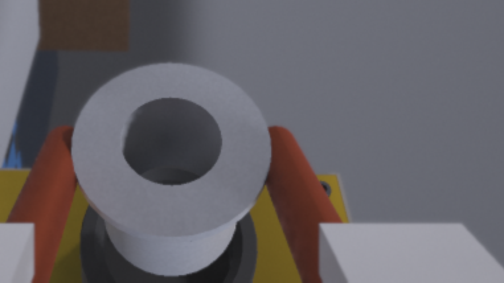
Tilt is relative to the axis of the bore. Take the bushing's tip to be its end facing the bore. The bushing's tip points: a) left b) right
b
